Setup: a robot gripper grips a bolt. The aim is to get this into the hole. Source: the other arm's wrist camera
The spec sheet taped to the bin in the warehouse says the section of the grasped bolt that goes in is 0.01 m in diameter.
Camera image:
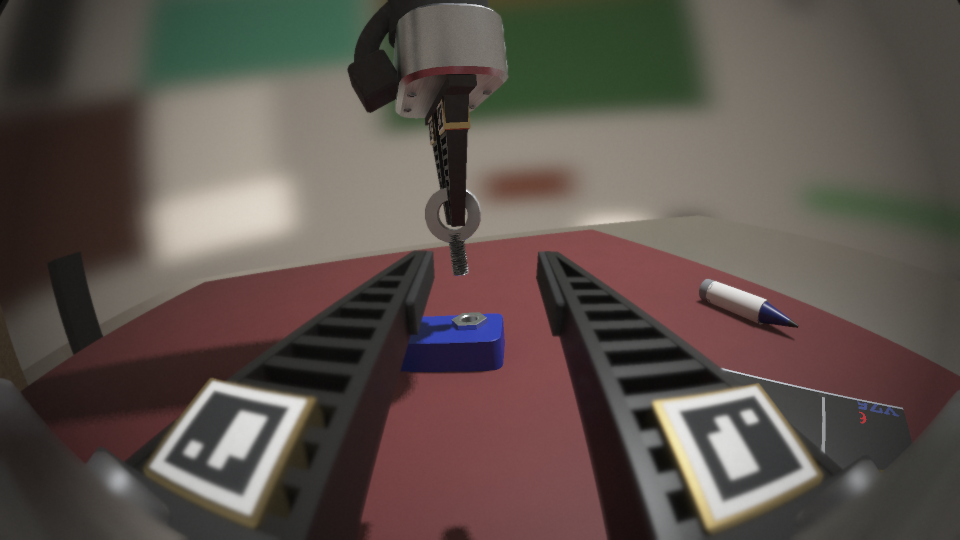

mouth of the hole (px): (469, 318)
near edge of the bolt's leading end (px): (461, 275)
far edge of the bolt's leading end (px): (460, 271)
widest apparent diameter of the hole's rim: 17 px
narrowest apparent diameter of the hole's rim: 6 px
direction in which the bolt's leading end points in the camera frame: [0.12, 0.96, 0.25]
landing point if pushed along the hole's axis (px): (466, 319)
